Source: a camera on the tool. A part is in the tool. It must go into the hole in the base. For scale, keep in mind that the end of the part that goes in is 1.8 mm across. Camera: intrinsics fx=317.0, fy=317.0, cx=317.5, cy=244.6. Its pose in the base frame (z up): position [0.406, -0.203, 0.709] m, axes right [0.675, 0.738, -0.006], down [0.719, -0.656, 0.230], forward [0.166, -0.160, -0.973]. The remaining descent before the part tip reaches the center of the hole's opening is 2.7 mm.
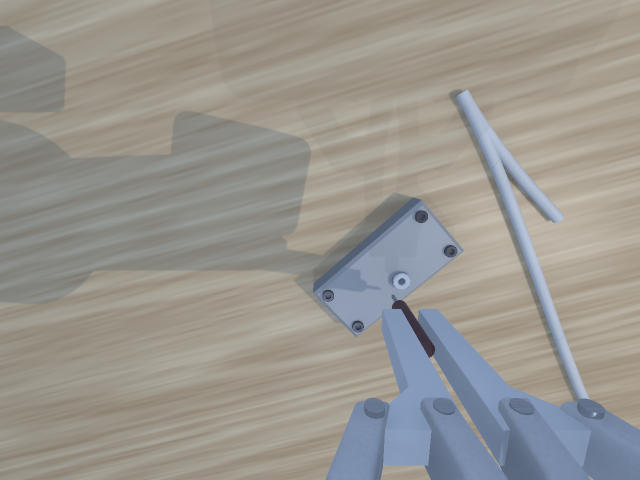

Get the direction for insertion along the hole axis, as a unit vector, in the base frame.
[0.00, 0.00, -1.00]
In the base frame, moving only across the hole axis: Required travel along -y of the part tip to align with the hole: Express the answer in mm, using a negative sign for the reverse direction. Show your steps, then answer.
Move right ≈ 5.3 mm, along [0.67, 0.74, 0.00]
Move down in the image ≈ -5.5 mm, along [0.74, -0.67, 0.00]
y: 5.3 × 0.74 + -5.5 × -0.67 = 7.6 mm
Answer: -7.6
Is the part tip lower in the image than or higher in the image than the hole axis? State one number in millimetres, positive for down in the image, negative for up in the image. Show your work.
Leading end at (391,294), hole at (402,281)
Gap along the axis ≈ 2.7 mm
Pushed straight in, it lands at (390,292)
Its miss has a component of 10.5 px down in the image
Scale that way ≈ 1.92 px/mm
Offset = 10.5 / 1.92 = 5.5 mm
Answer: 5.5
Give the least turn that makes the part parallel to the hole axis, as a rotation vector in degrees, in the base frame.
[0, 0, 0]
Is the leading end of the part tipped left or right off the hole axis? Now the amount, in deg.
0°
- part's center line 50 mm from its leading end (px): (426,351)
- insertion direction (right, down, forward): [0.01, -0.23, 0.97]
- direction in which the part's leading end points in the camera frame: [0.00, -0.23, 0.97]
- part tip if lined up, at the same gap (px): (403,283)
